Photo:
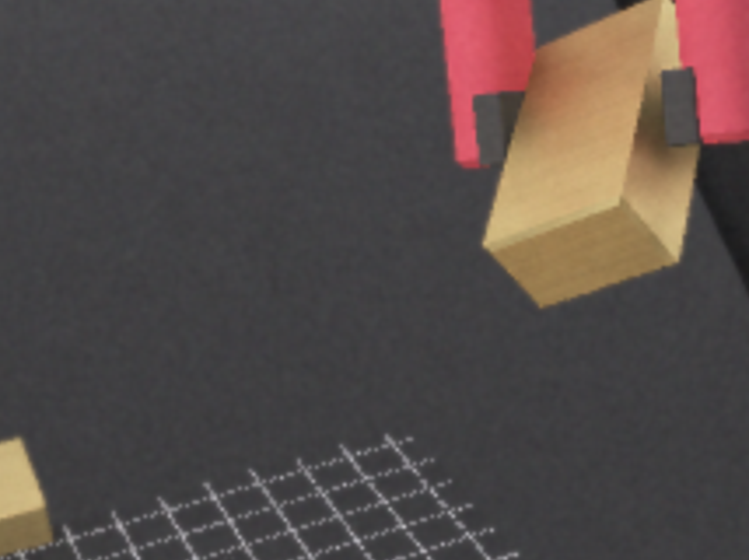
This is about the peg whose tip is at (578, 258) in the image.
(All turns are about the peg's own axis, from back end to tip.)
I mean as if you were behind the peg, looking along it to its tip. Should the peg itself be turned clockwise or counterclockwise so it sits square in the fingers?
Counterclockwise

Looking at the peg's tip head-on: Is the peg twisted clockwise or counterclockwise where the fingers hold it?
Counterclockwise

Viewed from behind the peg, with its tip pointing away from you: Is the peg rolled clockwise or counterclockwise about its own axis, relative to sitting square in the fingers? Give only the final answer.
Clockwise
